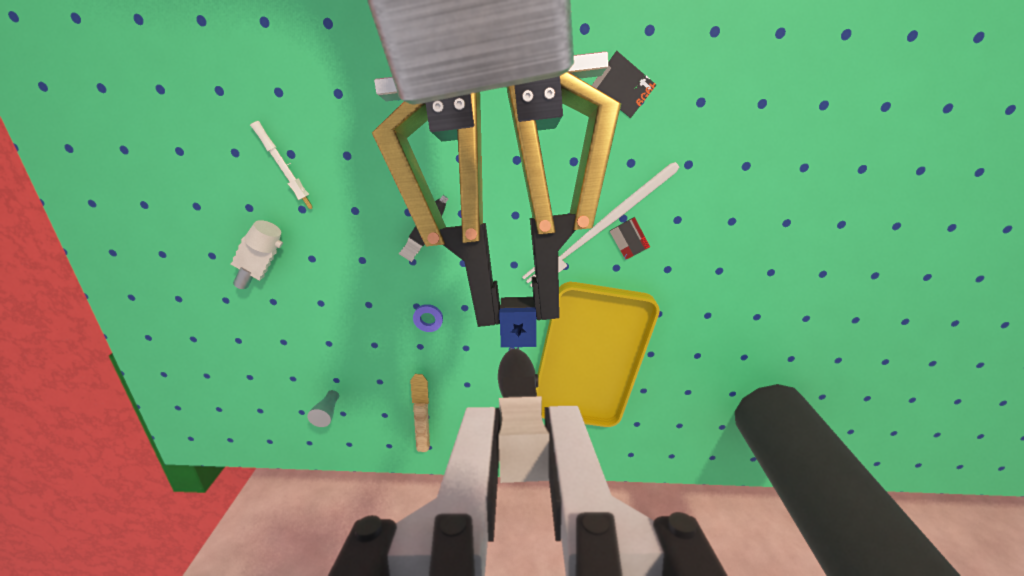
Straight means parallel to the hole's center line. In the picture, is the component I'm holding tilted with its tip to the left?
Yes
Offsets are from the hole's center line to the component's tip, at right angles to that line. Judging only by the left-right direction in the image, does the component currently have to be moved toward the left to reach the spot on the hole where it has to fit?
No
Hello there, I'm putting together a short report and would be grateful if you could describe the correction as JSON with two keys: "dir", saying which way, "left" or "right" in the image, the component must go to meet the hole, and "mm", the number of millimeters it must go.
{"dir": "right", "mm": 1.8}
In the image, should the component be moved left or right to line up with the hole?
Right
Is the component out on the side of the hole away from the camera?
Yes
